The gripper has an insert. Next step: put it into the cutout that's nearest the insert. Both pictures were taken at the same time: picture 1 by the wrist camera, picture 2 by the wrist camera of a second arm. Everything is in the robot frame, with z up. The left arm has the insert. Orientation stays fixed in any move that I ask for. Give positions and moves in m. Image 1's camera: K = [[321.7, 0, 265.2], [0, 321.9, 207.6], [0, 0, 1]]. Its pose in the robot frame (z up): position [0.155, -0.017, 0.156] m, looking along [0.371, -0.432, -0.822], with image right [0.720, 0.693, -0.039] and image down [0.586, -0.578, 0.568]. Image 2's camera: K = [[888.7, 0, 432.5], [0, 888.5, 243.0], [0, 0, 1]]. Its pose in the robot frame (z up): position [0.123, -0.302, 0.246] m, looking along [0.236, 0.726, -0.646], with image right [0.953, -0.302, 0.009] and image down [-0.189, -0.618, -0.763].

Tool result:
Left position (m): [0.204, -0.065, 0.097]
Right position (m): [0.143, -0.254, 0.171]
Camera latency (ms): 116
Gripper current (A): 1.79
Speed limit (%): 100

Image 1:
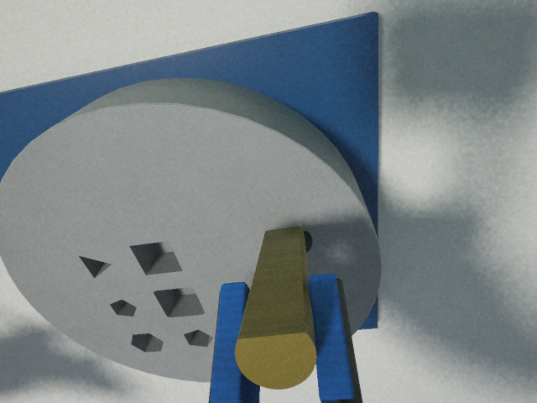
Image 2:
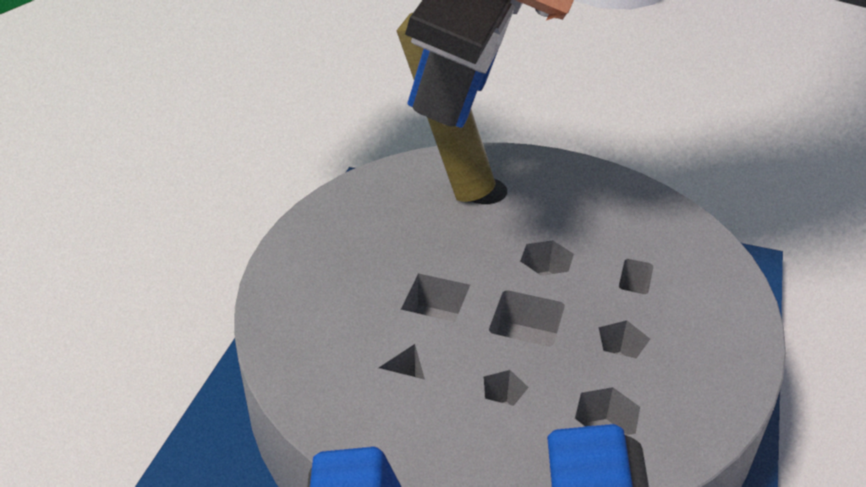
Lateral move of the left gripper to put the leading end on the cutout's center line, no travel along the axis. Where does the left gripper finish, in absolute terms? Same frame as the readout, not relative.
[0.208, -0.065, 0.097]
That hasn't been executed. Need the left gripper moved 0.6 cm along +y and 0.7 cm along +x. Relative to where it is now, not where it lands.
[0.007, 0.006, 0.000]
